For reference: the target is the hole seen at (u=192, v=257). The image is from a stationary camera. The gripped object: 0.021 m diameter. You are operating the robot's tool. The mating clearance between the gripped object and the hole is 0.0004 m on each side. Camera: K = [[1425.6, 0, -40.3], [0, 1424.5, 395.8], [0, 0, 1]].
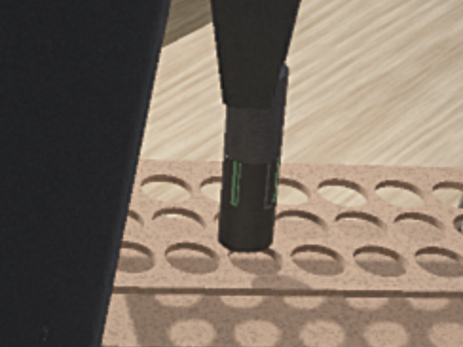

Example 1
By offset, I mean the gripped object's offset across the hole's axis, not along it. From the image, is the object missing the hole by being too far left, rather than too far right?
No
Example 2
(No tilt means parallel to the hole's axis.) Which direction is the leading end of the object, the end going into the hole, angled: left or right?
right
